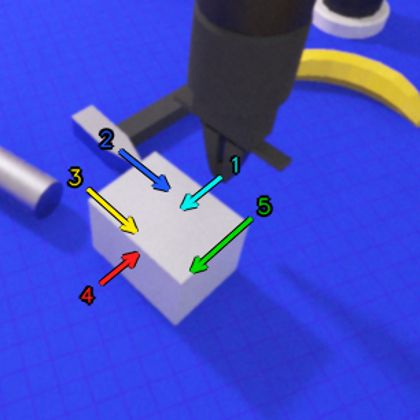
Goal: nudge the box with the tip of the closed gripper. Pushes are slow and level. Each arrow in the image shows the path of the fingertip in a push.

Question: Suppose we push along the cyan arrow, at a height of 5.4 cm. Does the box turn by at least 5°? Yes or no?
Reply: No
